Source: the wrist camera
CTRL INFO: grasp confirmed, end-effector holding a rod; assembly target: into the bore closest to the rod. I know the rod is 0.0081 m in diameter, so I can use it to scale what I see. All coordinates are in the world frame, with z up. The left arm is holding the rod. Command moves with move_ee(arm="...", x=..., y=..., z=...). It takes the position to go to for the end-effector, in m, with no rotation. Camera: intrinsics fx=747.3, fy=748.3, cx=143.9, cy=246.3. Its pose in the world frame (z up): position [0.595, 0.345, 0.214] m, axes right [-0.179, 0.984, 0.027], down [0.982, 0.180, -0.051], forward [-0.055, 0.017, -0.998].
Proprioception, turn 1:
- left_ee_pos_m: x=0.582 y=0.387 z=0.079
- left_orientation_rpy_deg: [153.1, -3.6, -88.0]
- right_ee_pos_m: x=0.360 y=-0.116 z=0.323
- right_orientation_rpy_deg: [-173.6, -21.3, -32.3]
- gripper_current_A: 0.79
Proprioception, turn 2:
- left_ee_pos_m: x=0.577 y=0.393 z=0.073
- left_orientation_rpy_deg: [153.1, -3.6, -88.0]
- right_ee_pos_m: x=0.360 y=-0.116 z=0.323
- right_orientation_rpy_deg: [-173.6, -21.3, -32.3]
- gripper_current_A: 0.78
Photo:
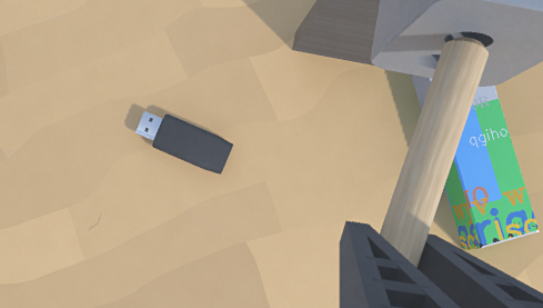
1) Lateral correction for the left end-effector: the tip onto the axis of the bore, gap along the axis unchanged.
move_ee(arm="left", x=0.577, y=0.393, z=0.073)
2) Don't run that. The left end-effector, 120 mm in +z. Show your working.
Now at x=0.577 y=0.393 z=0.073
Move by x=0.000 y=0.000 z=0.120
x: 0.577 + 0.000 = 0.577
y: 0.393 + 0.000 = 0.393
z: 0.073 + 0.120 = 0.193
Answer: move_ee(arm="left", x=0.577, y=0.393, z=0.193)
